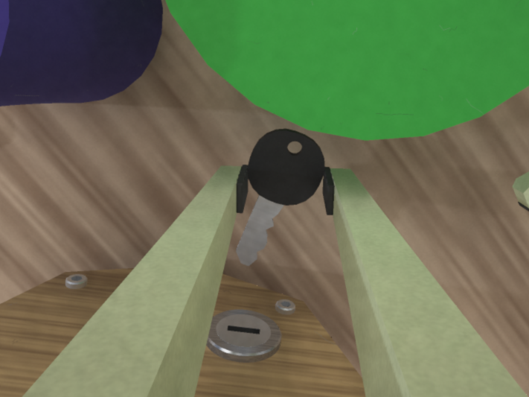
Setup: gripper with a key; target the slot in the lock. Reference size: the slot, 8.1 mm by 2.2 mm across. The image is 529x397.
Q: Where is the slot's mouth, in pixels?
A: (243, 329)
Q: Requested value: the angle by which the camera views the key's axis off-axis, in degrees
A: 63.3 deg
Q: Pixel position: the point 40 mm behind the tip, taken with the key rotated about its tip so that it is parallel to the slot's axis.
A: (262, 128)
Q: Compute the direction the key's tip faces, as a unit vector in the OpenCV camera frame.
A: [-0.38, 0.89, 0.23]
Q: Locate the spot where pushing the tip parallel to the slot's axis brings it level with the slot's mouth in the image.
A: (242, 286)
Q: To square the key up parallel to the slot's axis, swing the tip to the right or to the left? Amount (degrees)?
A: Right, 14.4 deg
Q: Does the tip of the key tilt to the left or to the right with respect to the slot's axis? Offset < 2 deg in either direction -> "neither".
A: Left
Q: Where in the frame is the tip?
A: (245, 263)
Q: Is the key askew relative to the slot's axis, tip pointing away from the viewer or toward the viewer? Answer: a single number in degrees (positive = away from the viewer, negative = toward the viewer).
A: 1.0
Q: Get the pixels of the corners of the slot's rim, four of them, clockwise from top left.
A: (228, 325), (260, 329), (259, 334), (227, 330)
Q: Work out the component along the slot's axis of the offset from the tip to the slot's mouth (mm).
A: 7 mm
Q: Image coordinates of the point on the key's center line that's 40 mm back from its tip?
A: (298, 138)
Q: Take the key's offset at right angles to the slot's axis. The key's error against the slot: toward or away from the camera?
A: Away
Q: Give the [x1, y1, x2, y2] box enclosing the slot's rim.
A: [227, 325, 260, 334]
